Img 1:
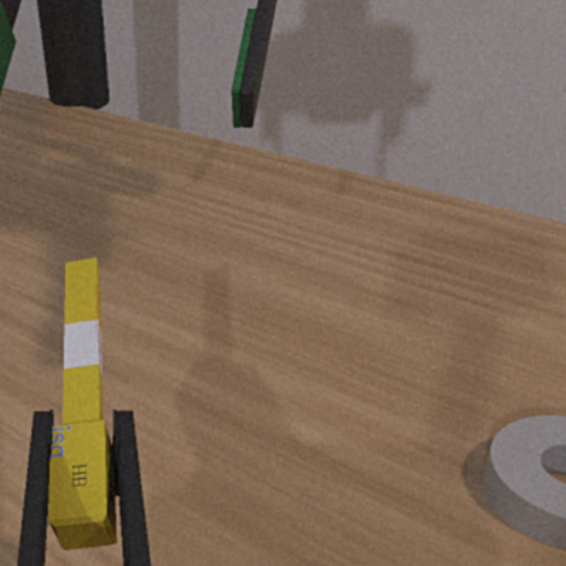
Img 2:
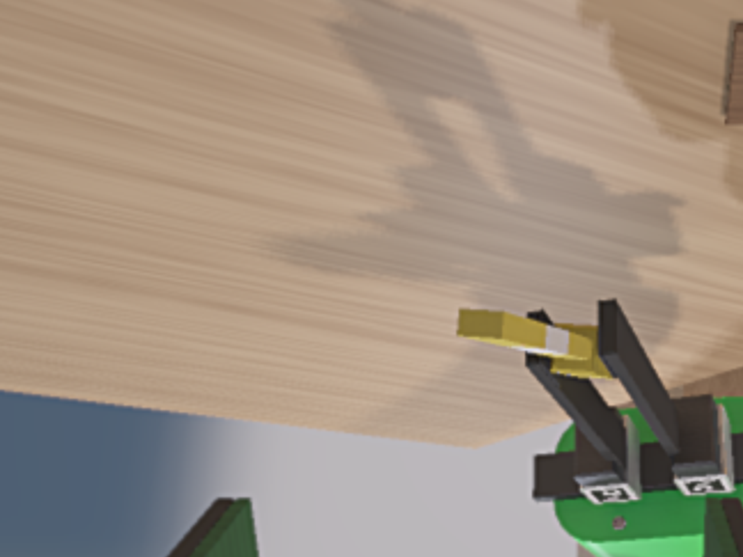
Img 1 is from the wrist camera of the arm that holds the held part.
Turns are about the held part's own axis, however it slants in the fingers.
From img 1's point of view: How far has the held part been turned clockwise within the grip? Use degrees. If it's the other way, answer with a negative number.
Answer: -12

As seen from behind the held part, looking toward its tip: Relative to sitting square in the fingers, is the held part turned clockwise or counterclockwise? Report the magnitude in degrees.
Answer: Counterclockwise, 12 degrees
